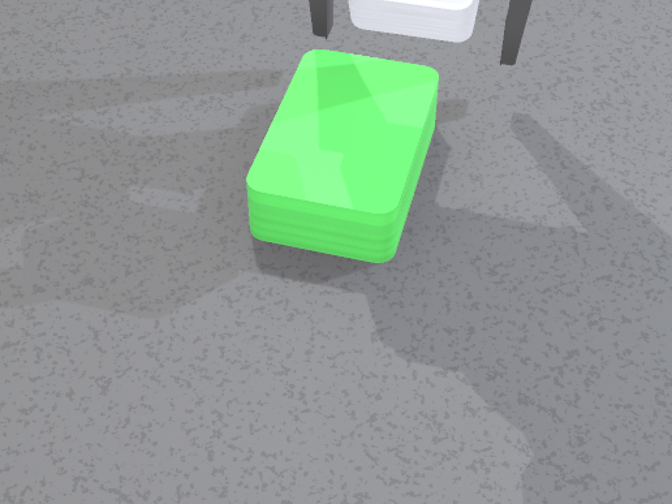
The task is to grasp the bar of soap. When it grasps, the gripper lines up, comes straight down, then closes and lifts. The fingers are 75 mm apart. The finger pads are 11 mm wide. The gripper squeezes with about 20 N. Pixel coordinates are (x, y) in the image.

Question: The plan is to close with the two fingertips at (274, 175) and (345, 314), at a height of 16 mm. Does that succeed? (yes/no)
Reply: no
